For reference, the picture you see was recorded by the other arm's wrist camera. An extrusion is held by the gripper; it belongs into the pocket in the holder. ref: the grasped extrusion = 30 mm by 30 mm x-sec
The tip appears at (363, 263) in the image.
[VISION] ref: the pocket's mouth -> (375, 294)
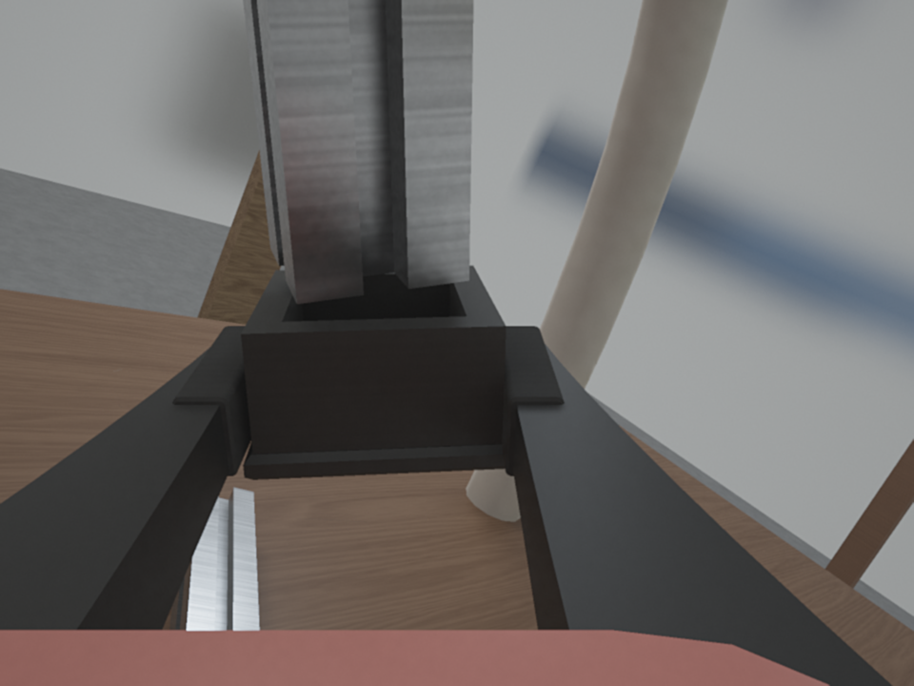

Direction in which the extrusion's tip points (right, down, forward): [0.01, 0.90, 0.44]
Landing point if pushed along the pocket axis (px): (364, 291)
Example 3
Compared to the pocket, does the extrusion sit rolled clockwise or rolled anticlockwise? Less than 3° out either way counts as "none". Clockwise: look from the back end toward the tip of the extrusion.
Anticlockwise
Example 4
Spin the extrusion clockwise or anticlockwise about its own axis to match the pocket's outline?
Clockwise
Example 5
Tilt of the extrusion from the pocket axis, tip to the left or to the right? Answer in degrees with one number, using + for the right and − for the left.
1
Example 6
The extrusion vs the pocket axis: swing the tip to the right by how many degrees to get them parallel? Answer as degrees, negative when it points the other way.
-1
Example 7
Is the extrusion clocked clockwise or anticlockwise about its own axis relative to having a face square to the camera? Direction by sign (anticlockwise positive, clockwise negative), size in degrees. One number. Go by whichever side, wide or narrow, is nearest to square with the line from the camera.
13
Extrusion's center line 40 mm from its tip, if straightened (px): (354, 28)
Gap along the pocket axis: 5.4 mm
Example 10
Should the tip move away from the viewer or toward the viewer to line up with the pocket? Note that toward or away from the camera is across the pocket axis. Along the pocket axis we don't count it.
Toward
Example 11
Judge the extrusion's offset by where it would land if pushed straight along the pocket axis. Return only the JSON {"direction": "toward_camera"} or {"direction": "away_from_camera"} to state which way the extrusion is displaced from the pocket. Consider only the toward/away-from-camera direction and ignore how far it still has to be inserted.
{"direction": "away_from_camera"}
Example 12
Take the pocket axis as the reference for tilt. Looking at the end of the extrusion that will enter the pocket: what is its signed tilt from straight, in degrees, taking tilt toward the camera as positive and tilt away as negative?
-7°
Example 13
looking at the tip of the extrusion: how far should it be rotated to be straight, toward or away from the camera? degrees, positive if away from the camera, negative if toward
-7°
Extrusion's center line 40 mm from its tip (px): (351, 27)
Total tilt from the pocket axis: 7°
